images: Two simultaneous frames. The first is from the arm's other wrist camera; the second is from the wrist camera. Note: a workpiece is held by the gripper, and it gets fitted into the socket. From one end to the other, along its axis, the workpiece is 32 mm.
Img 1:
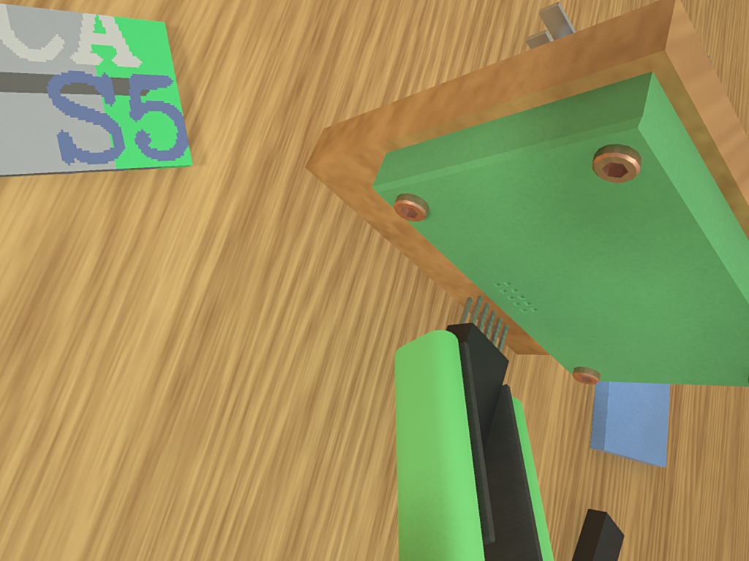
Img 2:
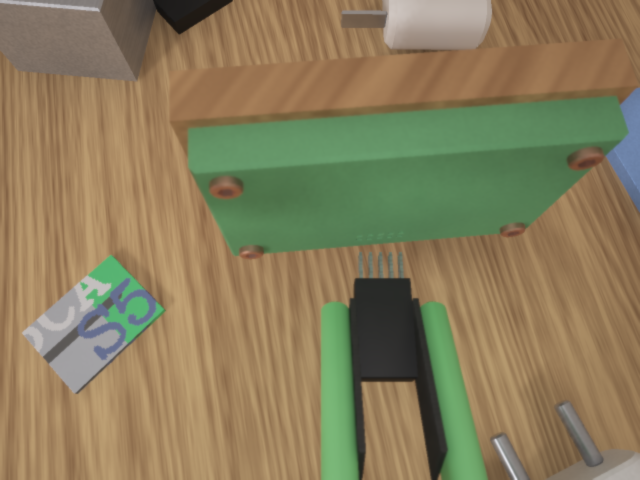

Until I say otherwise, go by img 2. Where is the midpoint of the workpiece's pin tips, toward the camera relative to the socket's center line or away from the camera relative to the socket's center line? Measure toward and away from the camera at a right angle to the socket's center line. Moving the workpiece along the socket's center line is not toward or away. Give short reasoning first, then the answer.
Img 2: tip at x=379, y=254, socket at x=380, y=236
Img 1: tip at x=488, y=311, socket at x=516, y=297
Let g be the gap along the axis, d the offset away from img 2's camera, and s the offset to the right in img 2
s ≈ -0.7 mm
In img 2 it looks 4.6 mm out along the axis: 0.95 g + 0.33 d = 4.6
In img 1 it looks -4.6 mm across the axis (right is positive): -0.67 d + 0.74 s = -4.6
Solving: g = 2.7 mm, d = 6.1 mm
=> away

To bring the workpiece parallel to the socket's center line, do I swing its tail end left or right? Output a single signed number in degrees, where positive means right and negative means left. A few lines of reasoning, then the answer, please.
Tip at x=379, y=254
30 mm back along its center line: x=385, y=373
If it were straight, that would be at x=396, y=373
The difference has a component of 10.2 px left
At about 4.27 px/mm, that's 10.2 / 4.27 = 2.4 mm
Its tail end leans asin(2.4 / 30) = 5° that way, so its tip points right
=> +5

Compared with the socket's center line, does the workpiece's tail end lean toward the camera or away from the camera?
toward

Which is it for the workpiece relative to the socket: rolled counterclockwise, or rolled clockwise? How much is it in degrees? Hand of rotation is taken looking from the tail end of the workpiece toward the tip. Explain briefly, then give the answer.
Across its tip, its midline runs from x=358, y=254 to x=401, y=254
Matched to the socket, that would run from x=358, y=254 to x=401, y=254
So it's rolled about 0°
=> 0 degrees
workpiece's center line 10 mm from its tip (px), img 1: x=475, y=353
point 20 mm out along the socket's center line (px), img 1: x=490, y=389
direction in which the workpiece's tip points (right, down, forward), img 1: [0.34, -0.79, 0.51]
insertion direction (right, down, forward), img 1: [0.33, -0.85, 0.41]
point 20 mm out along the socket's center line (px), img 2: x=391, y=315
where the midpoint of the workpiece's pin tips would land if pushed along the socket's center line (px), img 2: x=378, y=244
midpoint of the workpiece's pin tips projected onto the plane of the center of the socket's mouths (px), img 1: x=492, y=300

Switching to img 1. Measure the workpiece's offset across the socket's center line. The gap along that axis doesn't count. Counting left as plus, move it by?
-4.5 mm

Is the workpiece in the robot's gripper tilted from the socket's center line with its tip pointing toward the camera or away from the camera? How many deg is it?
7 degrees away

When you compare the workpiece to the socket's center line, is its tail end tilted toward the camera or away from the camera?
toward
